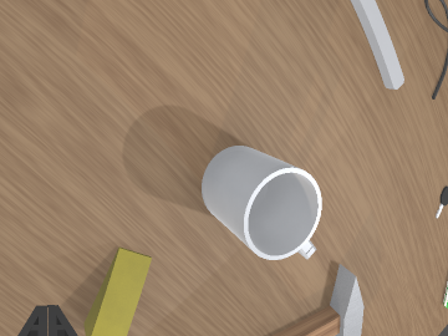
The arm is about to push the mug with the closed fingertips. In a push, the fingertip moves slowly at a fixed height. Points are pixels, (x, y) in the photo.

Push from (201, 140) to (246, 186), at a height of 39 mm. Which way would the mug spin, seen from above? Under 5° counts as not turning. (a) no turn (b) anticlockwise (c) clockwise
a
